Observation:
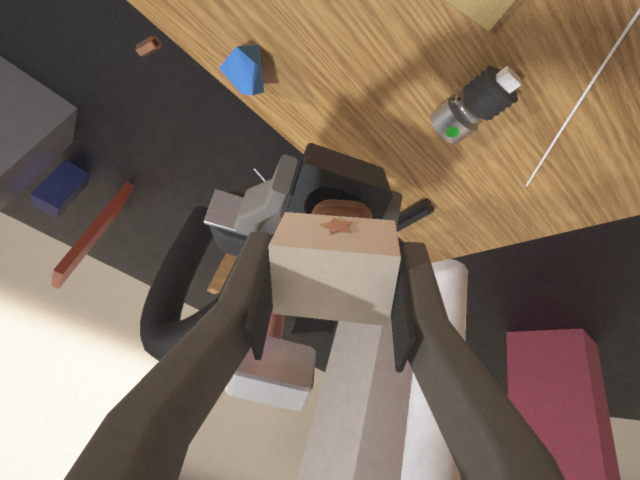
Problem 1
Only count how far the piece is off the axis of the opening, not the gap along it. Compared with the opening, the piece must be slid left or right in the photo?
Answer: Left

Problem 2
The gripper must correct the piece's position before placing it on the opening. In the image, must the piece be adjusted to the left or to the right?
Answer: To the left

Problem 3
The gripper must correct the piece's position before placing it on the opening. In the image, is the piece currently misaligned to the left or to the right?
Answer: To the right

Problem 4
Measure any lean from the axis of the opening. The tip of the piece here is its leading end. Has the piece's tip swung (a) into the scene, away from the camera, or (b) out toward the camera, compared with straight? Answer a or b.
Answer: a

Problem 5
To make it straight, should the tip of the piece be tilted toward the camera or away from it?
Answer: The tip should be tilted 4° toward the camera.

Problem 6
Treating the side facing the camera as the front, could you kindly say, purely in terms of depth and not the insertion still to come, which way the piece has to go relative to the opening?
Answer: Toward the front

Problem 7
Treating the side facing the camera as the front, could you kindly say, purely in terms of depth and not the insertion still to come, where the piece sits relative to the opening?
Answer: Behind it

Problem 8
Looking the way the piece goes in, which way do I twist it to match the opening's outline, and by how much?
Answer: Clockwise, 18°

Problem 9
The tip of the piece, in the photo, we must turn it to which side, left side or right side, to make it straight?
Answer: left
